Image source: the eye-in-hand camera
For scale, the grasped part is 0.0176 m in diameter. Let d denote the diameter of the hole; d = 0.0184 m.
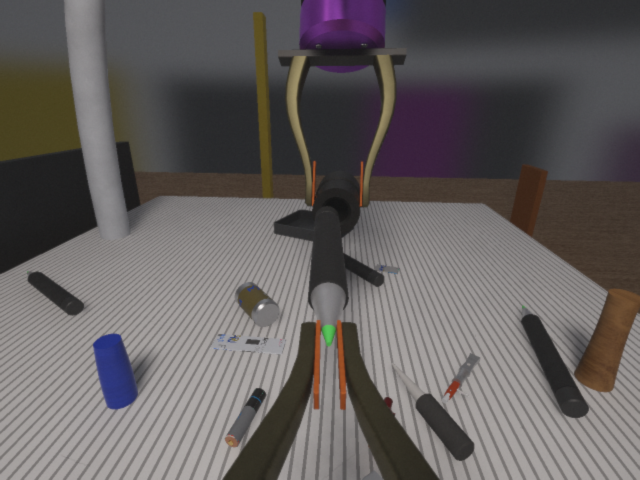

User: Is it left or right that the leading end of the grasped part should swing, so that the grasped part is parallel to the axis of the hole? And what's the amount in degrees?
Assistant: Right, 4 deg
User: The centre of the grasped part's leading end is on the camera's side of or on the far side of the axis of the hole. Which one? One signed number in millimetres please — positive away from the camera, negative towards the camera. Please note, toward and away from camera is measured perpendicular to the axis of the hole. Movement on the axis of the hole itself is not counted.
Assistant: 5.3
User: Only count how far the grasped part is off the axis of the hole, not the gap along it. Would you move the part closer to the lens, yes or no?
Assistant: Yes
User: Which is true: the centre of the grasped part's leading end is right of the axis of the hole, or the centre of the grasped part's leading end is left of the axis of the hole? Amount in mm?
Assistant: Left, 5.7 mm
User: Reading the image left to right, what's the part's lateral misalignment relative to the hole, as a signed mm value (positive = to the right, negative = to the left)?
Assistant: -5.7 mm
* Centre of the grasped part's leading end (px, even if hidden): (327, 217)
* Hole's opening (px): (336, 211)
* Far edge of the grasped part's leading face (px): (325, 227)
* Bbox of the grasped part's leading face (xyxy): [316, 207, 337, 227]
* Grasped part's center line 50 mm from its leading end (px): (327, 242)
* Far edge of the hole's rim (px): (333, 223)
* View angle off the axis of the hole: 16 deg
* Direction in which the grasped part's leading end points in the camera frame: [0.01, -0.36, 0.93]
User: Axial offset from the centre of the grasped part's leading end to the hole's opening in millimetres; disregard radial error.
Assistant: Can't tell exactly at this size: about 0 to 24 mm. A closer look would help.
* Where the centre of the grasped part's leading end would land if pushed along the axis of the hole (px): (327, 217)
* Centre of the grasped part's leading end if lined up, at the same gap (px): (335, 212)
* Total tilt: 4 deg
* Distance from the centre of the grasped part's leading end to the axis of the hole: 7.7 mm
